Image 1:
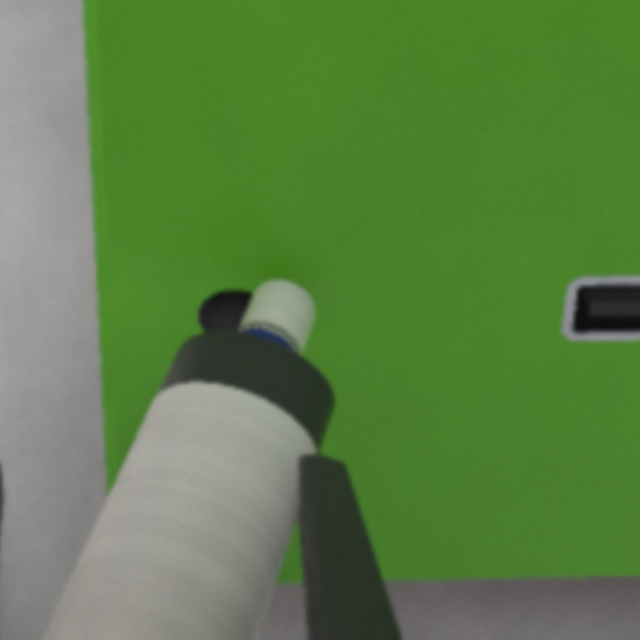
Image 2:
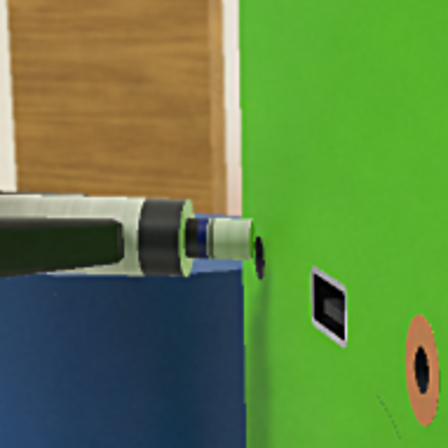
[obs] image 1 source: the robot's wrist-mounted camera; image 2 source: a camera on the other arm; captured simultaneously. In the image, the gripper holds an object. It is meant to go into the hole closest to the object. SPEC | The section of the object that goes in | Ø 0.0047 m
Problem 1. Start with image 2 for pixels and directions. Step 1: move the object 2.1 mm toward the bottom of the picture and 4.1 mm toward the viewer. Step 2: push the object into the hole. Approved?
Not yet. That move goes the wrong way. Swing the object's tail end 4° toward the bottom of the picture and 20° toward the viewer, pivoting on its leading end. Move the object 2.1 mm toward the bottom of the picture and 4.1 mm away from the viewer. Then guide it straight in.
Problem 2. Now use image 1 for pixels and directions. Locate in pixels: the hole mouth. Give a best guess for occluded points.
[233, 315]
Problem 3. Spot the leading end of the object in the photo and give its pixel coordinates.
[285, 304]
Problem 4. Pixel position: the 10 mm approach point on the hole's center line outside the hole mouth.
[237, 427]
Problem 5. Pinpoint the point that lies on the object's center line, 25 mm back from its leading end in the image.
[164, 604]
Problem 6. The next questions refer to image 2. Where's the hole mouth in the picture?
[259, 258]
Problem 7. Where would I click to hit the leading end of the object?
[252, 239]
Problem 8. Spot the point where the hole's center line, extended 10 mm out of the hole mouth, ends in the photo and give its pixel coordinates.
[174, 261]
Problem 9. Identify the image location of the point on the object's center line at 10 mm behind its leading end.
[165, 237]
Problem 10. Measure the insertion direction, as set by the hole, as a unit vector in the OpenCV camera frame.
[0.95, -0.08, 0.31]
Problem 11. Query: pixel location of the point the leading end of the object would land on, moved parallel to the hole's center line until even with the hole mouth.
[266, 239]
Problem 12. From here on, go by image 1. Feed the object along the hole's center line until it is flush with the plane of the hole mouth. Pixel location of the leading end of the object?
[284, 286]
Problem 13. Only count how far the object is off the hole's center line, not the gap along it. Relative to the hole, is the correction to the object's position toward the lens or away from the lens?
Away from the lens
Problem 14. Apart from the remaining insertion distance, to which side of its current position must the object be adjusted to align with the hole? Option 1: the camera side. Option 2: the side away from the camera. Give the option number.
2
